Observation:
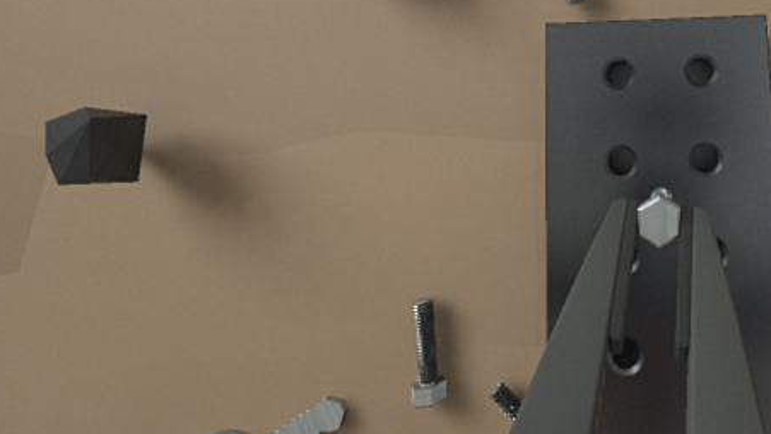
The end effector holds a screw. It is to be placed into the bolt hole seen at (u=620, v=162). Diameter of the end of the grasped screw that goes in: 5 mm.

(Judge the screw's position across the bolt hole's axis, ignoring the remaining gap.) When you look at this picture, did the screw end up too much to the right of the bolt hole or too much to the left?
right
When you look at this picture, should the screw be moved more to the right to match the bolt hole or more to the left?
left
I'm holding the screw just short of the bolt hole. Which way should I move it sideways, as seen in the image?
Left.
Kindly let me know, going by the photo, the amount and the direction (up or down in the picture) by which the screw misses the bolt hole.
Down, 7.1 mm
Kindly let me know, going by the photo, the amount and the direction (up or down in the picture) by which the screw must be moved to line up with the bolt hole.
Up, 7.1 mm
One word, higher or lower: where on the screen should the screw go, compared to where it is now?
higher
